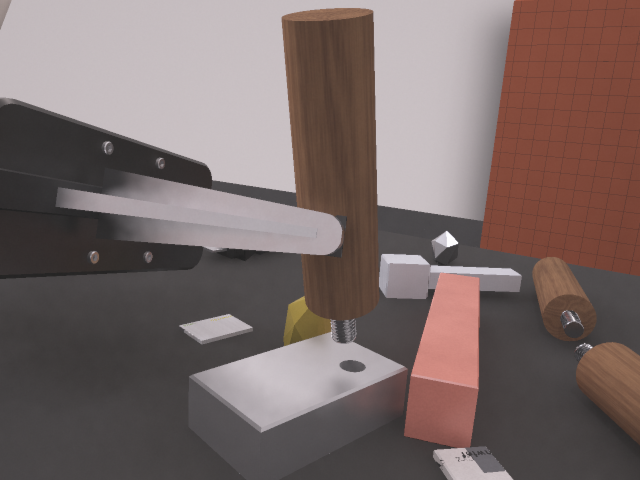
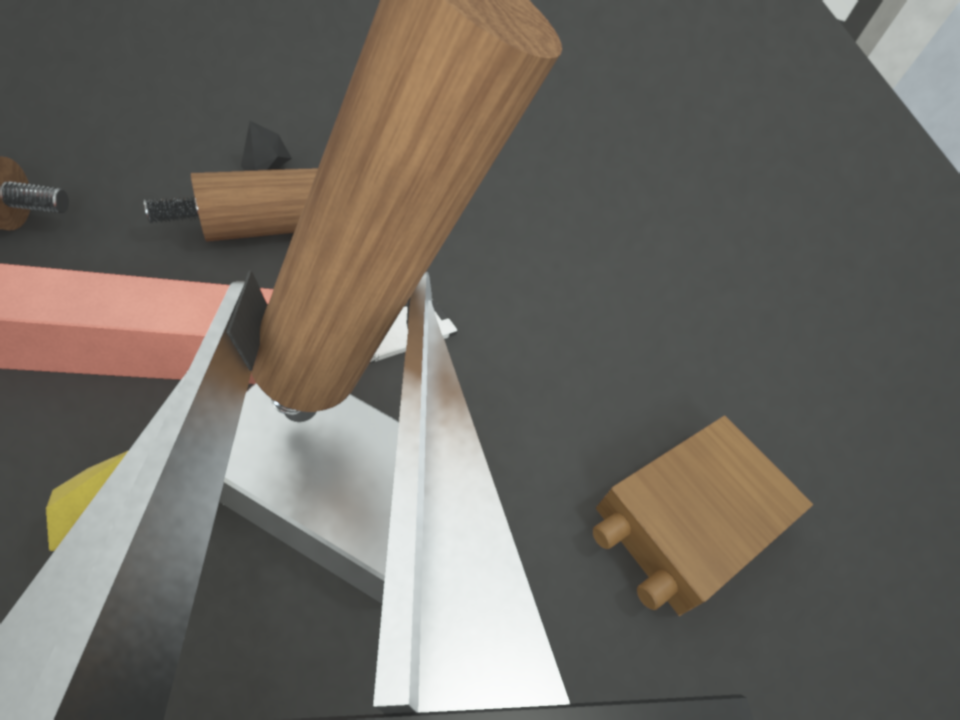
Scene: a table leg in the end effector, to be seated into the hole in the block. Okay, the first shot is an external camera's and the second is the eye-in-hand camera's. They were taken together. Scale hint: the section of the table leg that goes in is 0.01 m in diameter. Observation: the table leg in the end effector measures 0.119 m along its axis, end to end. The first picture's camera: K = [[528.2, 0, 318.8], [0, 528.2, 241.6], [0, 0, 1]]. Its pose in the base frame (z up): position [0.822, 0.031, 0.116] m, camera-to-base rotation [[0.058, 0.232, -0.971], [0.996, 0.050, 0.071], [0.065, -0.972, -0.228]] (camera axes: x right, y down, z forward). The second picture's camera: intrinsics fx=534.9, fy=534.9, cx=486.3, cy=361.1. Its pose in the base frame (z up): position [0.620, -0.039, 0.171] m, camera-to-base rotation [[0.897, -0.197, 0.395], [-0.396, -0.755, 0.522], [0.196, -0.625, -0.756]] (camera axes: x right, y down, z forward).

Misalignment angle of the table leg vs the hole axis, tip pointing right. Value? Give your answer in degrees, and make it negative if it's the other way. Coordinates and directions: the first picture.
6
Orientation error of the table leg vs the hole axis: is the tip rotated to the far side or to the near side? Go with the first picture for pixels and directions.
Far side
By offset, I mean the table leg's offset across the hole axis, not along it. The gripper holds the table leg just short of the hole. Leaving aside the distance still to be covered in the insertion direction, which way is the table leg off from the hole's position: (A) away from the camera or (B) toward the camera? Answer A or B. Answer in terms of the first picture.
A
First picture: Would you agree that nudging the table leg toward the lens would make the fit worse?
No
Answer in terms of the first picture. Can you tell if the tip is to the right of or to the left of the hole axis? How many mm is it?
Left, 4.3 mm
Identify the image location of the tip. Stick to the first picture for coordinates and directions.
(344, 336)
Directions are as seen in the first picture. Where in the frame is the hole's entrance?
(352, 366)
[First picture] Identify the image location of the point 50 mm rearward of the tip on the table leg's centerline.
(338, 225)
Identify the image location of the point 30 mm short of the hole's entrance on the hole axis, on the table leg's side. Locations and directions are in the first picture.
(358, 294)
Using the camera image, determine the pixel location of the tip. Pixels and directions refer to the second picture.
(288, 401)
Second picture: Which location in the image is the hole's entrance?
(300, 408)
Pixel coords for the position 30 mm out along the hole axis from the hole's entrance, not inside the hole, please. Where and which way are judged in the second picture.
(293, 347)
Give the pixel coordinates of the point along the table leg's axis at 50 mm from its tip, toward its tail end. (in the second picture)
(340, 295)
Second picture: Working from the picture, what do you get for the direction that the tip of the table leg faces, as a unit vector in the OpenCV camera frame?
[-0.49, 0.54, 0.68]
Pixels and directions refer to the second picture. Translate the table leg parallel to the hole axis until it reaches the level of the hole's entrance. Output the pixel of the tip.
(291, 420)
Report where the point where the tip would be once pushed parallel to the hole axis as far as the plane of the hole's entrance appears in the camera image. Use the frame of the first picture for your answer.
(341, 361)
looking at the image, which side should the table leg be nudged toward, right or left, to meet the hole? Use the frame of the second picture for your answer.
right
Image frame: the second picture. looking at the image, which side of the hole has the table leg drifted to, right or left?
left
